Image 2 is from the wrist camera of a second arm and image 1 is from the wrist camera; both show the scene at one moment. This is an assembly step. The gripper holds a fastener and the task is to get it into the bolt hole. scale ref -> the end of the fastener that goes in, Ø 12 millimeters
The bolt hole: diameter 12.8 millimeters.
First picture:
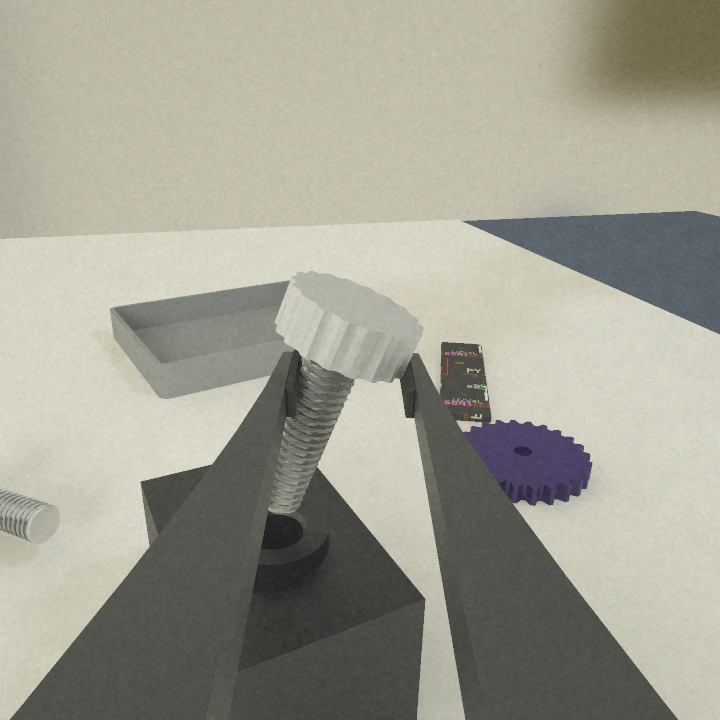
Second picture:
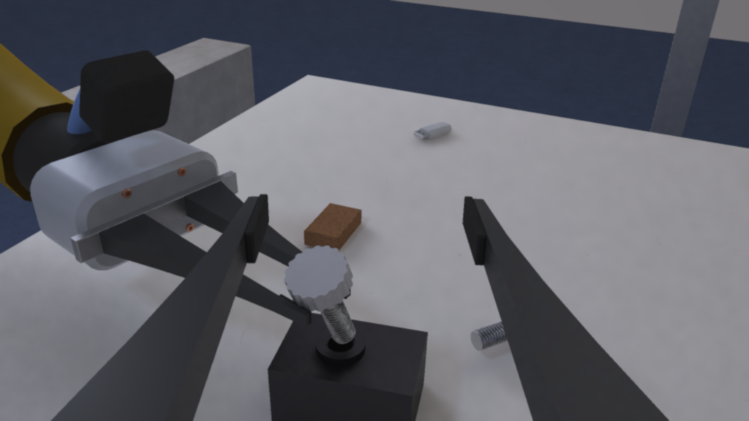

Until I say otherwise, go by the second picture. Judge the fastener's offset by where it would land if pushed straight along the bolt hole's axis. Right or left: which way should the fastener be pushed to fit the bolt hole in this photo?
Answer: It should be pushed to the left.

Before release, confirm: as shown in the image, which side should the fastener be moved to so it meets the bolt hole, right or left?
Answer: Left

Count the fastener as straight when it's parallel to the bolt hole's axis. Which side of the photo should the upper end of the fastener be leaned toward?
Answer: The right.

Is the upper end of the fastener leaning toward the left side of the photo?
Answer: Yes

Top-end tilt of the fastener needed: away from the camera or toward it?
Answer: The top end needs tilting 16.3° away from the camera.

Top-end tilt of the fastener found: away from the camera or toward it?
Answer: The top end is tilted 16.3° toward the camera.

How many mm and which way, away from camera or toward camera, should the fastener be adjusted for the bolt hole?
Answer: 1.6 mm away from the camera.

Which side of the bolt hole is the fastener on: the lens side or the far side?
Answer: the lens side
